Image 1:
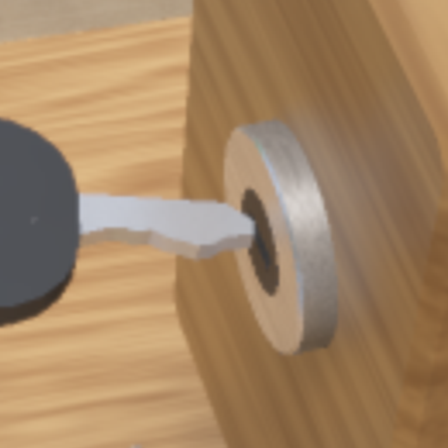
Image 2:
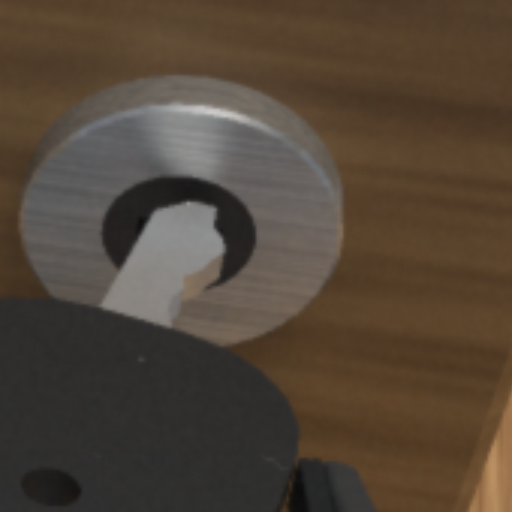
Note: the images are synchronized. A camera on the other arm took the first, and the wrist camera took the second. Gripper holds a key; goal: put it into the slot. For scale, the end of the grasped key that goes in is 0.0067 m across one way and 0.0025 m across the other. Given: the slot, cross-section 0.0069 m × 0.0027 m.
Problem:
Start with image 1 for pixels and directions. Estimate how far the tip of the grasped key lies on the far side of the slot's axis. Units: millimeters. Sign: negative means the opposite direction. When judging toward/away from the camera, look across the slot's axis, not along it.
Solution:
-3.8
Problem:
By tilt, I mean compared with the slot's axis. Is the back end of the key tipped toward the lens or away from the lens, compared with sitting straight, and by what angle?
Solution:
Away from the lens, 2°
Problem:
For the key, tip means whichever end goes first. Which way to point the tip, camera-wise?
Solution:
Away from the camera.
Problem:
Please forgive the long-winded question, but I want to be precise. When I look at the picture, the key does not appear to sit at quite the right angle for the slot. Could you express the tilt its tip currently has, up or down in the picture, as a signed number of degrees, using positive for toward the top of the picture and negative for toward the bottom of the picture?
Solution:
-16°
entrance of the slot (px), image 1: (260, 241)
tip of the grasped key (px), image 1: (251, 234)
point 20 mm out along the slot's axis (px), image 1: (90, 279)
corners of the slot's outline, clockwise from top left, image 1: (251, 211), (270, 257), (269, 272), (249, 226)
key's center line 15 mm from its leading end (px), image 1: (118, 226)
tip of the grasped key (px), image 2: (202, 217)
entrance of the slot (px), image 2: (178, 235)
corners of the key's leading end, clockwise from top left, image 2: (192, 201), (216, 207), (211, 233), (187, 226)
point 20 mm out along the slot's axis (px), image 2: (169, 398)
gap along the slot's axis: 1.8 mm
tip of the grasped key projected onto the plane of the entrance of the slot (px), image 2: (202, 203)
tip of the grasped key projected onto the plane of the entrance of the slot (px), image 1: (266, 231)
